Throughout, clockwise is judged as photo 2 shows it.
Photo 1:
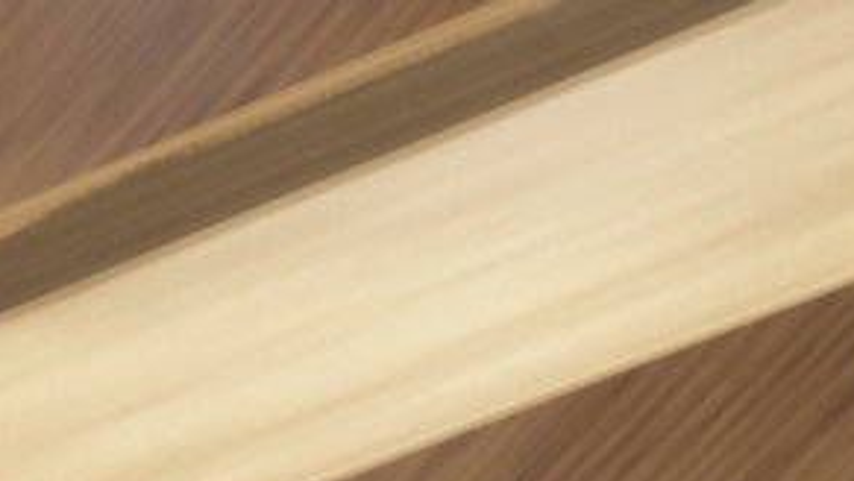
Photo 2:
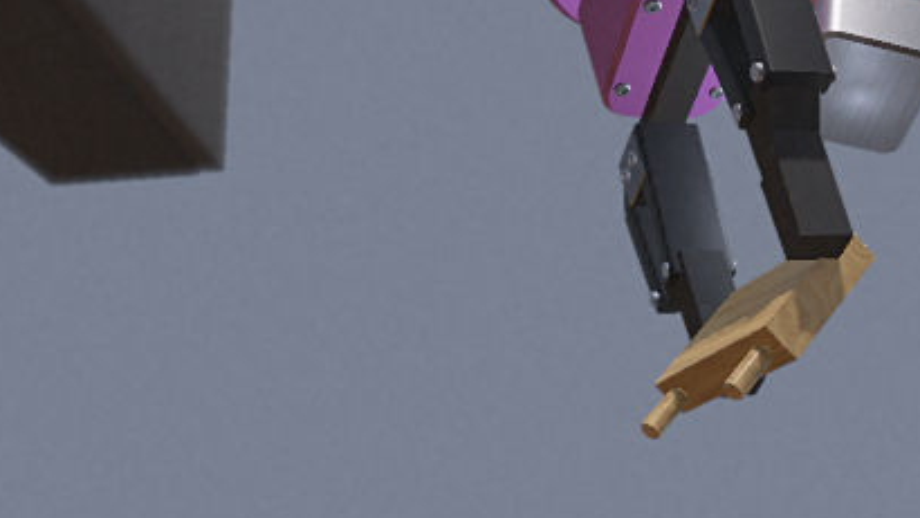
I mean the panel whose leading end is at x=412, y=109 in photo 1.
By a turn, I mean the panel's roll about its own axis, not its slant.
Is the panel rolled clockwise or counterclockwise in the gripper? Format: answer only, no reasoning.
Clockwise
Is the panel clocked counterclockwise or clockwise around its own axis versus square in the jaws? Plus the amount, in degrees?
Clockwise, 19°
